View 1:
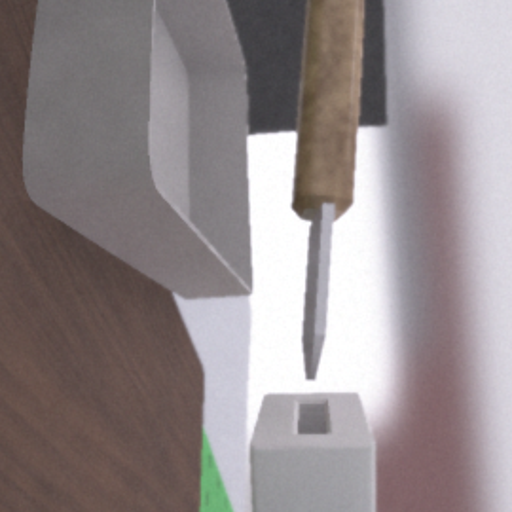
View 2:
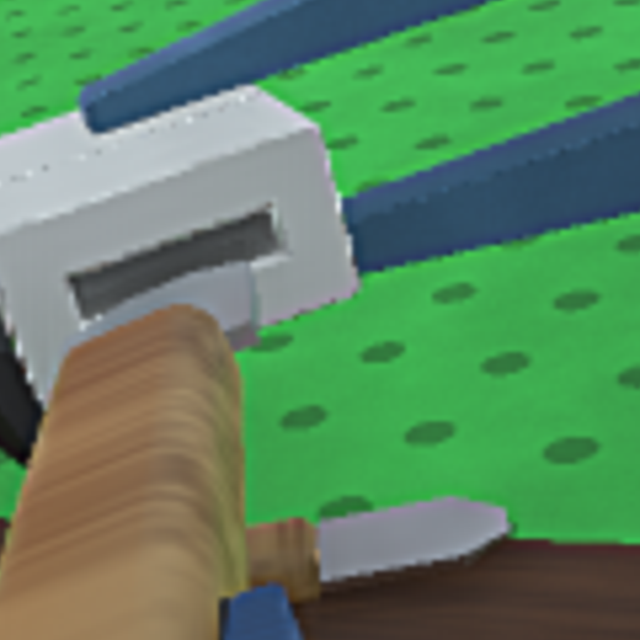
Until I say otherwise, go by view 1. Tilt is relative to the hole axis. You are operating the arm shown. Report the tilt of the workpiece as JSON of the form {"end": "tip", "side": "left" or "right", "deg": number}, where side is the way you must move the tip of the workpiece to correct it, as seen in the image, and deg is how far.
{"end": "tip", "side": "right", "deg": 5}

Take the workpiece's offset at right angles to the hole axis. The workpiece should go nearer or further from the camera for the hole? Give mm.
Nearer, 2.9 mm.

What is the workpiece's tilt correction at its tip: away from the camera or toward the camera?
The tip needs 12° away from the camera.

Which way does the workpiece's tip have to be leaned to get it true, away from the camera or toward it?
Away

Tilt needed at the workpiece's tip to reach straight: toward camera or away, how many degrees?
Away, 12°
